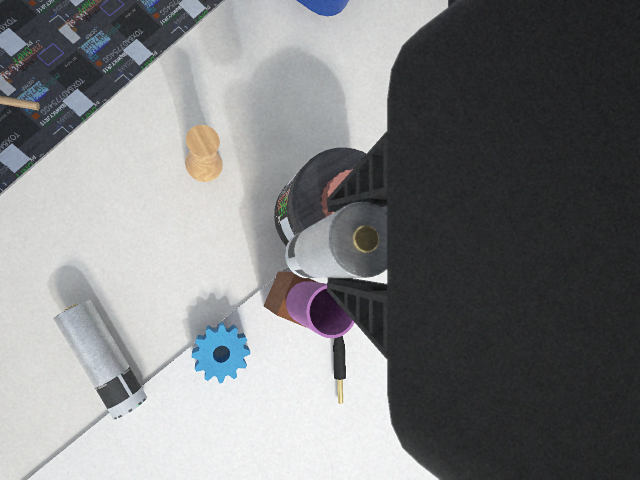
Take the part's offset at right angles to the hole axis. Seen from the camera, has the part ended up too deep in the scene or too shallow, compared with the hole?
Too shallow
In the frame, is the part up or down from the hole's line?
It's up from the line in the frame.
